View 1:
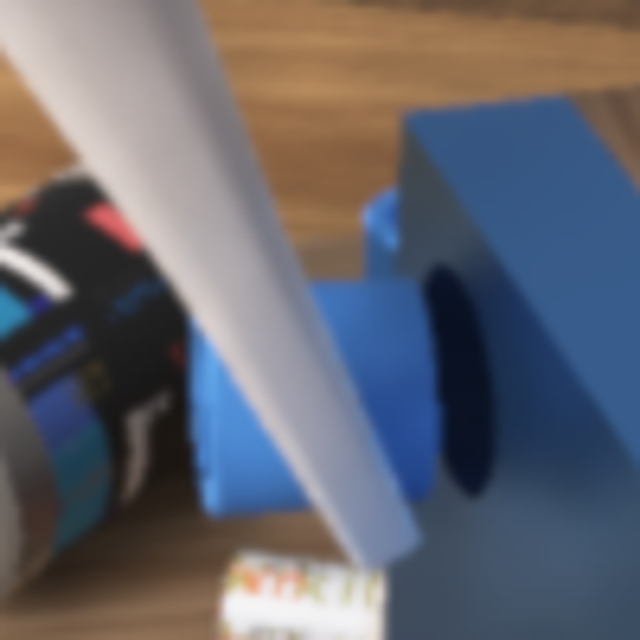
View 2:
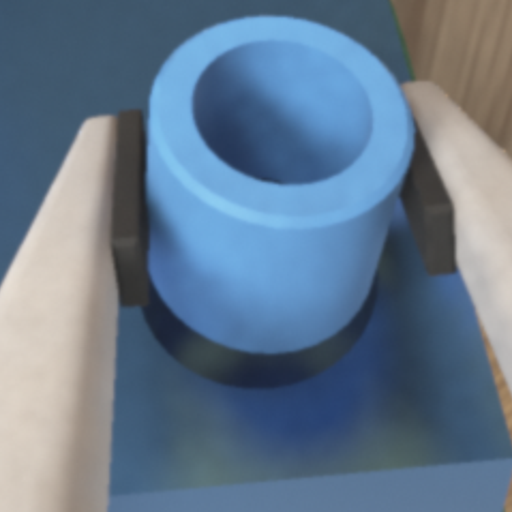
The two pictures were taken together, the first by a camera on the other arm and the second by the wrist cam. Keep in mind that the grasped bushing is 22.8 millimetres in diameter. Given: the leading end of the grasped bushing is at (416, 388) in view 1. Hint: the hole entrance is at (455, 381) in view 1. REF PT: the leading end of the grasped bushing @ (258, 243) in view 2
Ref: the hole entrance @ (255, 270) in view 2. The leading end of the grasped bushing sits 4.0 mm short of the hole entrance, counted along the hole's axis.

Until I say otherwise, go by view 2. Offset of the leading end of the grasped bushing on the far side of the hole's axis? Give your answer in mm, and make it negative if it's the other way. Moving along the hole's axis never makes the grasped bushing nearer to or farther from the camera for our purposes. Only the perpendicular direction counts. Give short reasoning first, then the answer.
View 2: leading end at (258, 243), hole at (255, 270)
View 1: leading end at (416, 388), hole at (455, 381)
Let g be the gap along the axis, d the offset away from view 2's camera, and s the offset to the right in view 2
s ≈ 0.6 mm
In view 2 it looks 2.5 mm out along the axis: 0.5 g + 0.87 d = 2.5
In view 1 it looks 4.1 mm out along the axis: 0.96 g + 0.18 d + 0.23 s = 4.1
Solving: g = 4.0 mm, d = 0.6 mm
Answer: 0.6
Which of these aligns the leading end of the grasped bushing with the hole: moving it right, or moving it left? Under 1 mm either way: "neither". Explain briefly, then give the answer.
Leading end at (258, 243), hole at (255, 270)
Gap along the axis ≈ 4.0 mm
Pushed straight in, it lands at (260, 264)
Its miss has a component of 6.0 px right
Scale that way ≈ 9.86 px/mm
Offset = 6.0 / 9.86 = 0.6 mm
Answer: neither
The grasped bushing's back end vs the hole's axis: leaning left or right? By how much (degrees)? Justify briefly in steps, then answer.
Leading end at (258, 243)
20 mm back along its center line: (280, 119)
If it were straight, that would be at (247, 121)
The difference has a component of 32.8 px right
At about 11.51 px/mm, that's 32.8 / 11.51 = 2.8 mm
Its back end leans asin(2.8 / 20) = 8° that way, so its leading end points left
Answer: Right, 8°
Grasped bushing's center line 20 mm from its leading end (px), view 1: (218, 402)
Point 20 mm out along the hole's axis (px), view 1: (264, 411)
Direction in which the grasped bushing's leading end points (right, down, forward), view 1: [0.96, -0.06, 0.26]
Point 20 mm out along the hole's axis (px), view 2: (243, 154)
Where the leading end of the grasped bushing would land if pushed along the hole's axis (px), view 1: (453, 383)
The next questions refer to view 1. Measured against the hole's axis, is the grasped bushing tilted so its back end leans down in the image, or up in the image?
Up
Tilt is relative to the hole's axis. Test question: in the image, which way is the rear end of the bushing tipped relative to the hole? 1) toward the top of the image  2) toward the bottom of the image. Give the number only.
1
